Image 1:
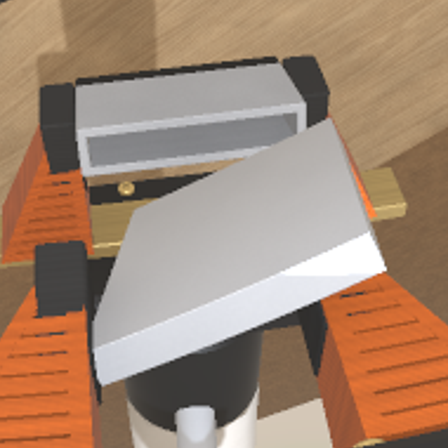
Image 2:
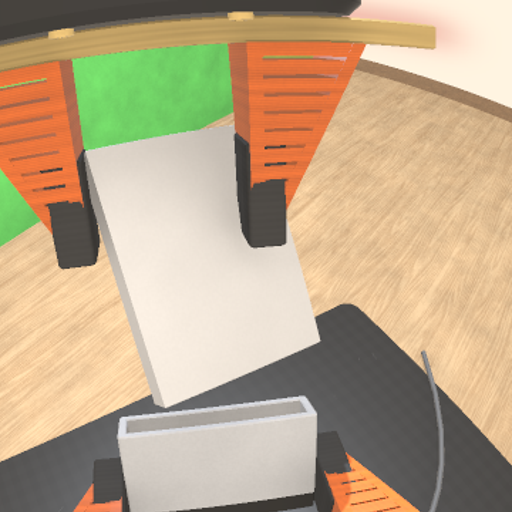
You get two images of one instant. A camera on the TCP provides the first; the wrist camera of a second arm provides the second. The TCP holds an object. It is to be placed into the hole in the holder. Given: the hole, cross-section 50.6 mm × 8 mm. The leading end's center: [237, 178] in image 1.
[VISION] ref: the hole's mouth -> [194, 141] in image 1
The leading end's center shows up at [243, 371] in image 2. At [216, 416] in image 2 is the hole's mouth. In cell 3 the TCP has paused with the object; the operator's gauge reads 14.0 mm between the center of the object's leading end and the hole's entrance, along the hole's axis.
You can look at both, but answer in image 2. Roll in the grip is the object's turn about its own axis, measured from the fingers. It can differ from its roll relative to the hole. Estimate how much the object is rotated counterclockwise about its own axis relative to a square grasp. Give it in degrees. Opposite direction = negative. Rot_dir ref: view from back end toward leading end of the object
22
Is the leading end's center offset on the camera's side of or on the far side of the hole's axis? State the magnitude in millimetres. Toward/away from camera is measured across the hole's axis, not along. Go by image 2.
3 mm to the camera's side
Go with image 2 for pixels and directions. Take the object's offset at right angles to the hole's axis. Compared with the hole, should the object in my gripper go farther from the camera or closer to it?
It should go farther from the camera.
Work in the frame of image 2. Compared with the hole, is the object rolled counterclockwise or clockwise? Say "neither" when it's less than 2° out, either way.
Counterclockwise
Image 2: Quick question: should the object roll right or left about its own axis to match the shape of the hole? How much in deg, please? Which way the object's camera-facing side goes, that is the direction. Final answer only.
23° left
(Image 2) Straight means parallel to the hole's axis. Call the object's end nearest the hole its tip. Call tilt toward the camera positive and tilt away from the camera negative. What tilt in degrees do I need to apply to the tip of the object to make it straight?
-9°
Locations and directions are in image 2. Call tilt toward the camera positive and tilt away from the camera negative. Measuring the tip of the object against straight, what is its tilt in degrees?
+9°
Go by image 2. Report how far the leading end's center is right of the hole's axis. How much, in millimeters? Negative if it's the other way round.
8
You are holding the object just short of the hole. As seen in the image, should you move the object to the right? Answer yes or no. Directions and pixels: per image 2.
No
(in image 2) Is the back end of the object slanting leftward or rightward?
It slants leftward.
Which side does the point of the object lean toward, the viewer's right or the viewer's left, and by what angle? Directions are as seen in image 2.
The viewer's right, 12°
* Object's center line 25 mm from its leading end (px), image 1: [235, 220]
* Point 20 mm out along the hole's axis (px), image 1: [207, 182]
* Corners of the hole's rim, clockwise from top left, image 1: [87, 138], [297, 113], [297, 142], [90, 168]
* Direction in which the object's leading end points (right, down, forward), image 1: [0.17, -0.21, 0.96]
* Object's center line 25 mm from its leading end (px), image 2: [216, 280]
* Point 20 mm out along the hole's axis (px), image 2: [211, 349]
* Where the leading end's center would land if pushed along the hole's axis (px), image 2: [245, 418]
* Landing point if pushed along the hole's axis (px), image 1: [226, 150]
